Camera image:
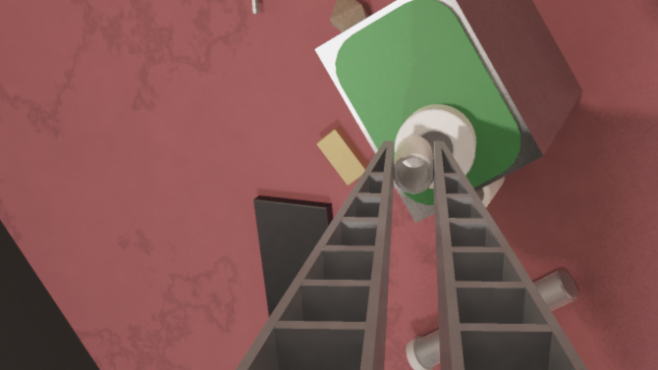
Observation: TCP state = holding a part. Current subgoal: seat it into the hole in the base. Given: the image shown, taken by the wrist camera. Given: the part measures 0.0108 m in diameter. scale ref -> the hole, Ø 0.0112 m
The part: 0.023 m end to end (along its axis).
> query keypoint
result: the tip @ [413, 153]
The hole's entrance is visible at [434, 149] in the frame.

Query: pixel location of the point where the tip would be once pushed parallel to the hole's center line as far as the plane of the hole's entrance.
[415, 150]
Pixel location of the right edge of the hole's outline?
[453, 150]
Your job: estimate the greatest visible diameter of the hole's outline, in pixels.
38
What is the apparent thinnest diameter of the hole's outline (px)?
36
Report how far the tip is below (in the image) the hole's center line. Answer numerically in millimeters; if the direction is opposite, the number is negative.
0.3
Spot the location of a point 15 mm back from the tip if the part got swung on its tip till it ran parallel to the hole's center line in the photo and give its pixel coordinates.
[407, 164]
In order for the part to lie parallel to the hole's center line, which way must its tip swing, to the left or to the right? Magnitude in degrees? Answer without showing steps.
6° right
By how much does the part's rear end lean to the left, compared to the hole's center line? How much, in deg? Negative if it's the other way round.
-6
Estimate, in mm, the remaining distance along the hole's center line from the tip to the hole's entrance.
Can't tell exactly when looking along the axis: roughly 1 to 22 mm. A look from the side would help.
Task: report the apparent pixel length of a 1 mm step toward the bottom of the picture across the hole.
3.3
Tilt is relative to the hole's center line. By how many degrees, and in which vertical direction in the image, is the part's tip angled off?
2° up
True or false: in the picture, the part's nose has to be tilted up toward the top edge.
False
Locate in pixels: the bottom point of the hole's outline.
[434, 168]
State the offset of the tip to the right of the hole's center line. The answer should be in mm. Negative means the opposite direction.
-5.6
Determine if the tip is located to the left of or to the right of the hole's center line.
left
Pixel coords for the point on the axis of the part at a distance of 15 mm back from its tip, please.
[413, 166]
